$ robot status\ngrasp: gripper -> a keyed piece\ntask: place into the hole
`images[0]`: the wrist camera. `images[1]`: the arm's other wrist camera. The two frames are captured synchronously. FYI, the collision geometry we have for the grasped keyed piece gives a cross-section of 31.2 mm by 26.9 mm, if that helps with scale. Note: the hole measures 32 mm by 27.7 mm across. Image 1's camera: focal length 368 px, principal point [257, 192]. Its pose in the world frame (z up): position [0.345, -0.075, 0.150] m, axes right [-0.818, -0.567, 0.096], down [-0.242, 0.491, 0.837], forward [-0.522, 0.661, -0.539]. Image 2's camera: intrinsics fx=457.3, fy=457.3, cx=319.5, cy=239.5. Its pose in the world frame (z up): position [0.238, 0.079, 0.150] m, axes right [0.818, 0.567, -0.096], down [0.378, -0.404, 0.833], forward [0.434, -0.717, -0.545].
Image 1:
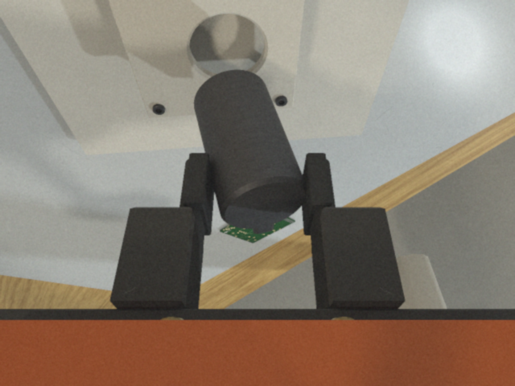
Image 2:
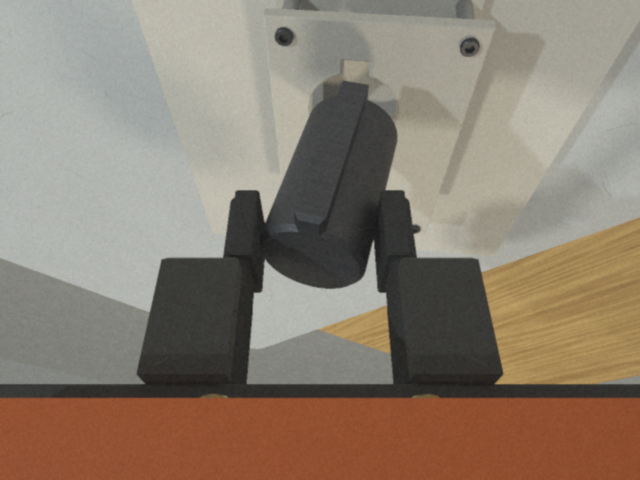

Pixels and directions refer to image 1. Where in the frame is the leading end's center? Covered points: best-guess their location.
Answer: [230, 98]
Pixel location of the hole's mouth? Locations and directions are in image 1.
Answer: [227, 51]
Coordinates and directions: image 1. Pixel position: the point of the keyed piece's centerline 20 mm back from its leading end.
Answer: [244, 140]
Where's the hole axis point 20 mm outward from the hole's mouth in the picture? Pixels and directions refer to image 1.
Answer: [230, 88]
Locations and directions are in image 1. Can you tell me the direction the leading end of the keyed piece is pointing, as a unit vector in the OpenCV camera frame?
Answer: [-0.26, -0.82, 0.52]
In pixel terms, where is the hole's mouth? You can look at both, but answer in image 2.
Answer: [353, 111]
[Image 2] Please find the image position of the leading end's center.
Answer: [352, 130]
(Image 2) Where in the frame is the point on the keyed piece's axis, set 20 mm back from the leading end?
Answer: [336, 180]
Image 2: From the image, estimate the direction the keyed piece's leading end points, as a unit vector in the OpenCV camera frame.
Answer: [0.26, -0.80, 0.53]
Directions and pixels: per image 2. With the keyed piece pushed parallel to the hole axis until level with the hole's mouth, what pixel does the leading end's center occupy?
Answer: [355, 92]
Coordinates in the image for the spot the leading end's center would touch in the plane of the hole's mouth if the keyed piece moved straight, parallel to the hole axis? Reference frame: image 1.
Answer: [228, 67]
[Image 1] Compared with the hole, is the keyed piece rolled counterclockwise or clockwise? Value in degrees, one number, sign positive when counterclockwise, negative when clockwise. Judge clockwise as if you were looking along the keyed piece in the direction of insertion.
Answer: 0
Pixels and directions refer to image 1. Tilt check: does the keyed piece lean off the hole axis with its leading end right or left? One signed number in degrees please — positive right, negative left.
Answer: -10
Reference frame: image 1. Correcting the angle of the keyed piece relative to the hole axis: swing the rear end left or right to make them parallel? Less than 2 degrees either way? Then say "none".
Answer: left
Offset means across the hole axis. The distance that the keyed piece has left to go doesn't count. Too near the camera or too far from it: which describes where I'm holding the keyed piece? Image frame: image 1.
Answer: Too far from it.
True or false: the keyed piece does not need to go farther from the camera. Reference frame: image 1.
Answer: True
